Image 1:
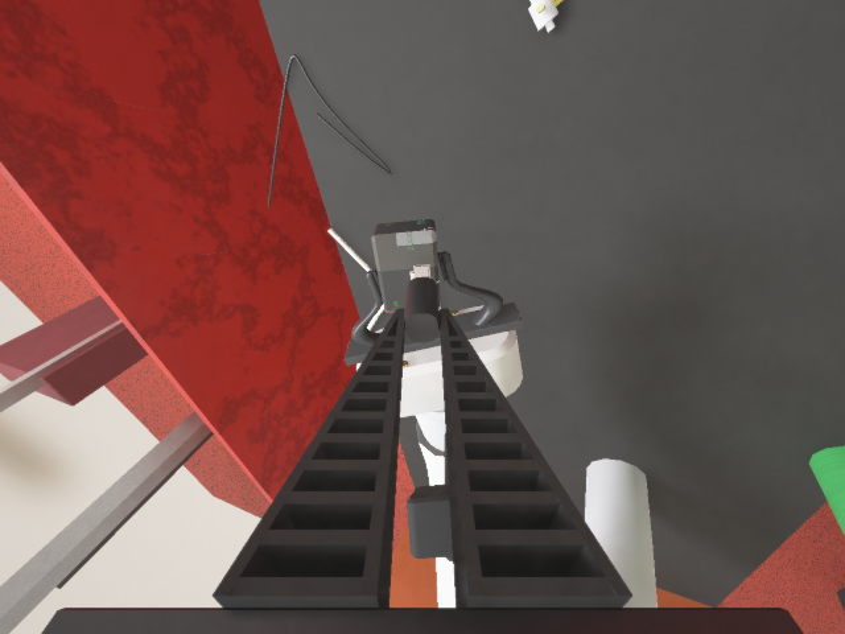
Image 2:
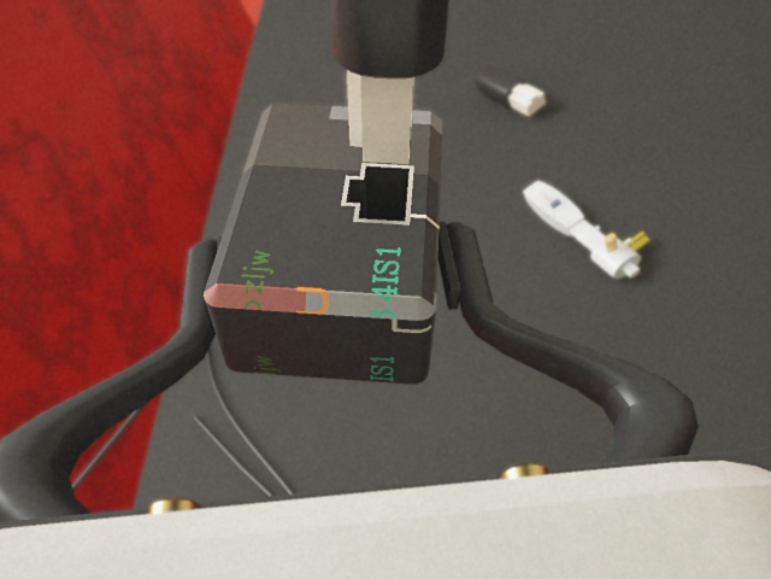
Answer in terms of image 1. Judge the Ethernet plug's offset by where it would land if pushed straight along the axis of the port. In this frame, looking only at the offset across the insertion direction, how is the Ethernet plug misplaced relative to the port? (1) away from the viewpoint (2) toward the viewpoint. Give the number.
2
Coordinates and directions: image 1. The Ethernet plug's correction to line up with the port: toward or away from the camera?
Away
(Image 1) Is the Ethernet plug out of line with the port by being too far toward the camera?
Yes
